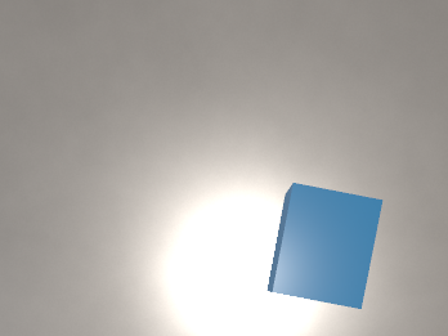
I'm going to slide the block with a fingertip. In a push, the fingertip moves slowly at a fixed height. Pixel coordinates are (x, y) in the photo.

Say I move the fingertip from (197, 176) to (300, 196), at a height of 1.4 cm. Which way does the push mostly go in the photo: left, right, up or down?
right

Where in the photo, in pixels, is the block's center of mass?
(321, 248)

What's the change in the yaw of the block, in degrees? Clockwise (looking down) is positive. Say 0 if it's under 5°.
20
